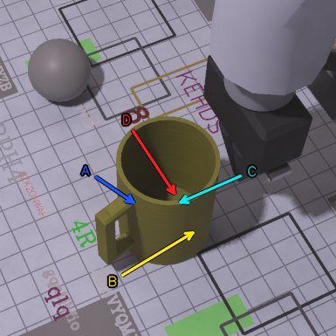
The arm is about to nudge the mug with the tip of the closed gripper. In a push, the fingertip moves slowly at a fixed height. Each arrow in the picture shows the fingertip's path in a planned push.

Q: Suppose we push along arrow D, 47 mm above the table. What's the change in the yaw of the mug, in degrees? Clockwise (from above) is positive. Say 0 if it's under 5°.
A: 15
